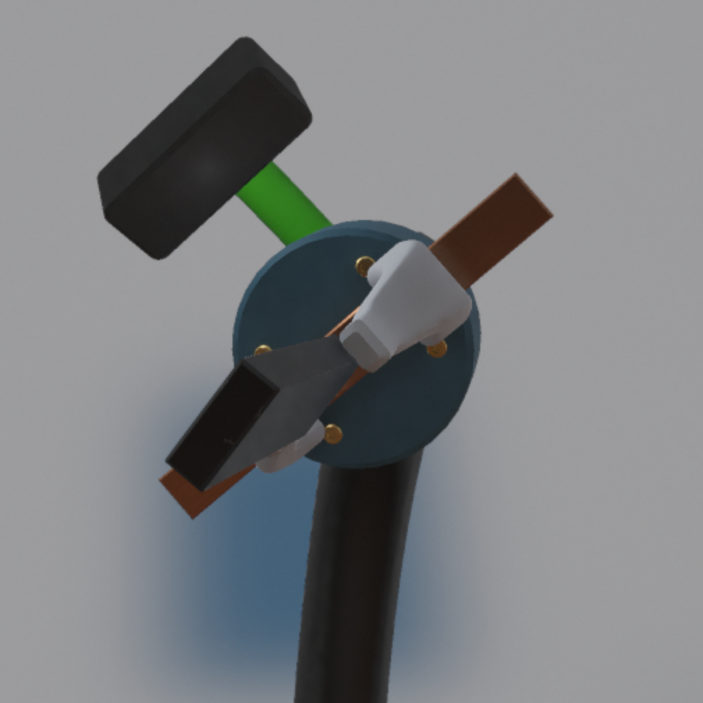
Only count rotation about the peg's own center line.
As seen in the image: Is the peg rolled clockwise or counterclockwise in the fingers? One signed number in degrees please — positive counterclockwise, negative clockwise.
12

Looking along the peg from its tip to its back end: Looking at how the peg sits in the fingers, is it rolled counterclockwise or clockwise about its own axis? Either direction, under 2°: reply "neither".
Counterclockwise

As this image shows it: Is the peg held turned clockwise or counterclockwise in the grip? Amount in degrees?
Counterclockwise, 12°

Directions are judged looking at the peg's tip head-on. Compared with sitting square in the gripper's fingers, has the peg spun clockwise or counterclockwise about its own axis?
Counterclockwise
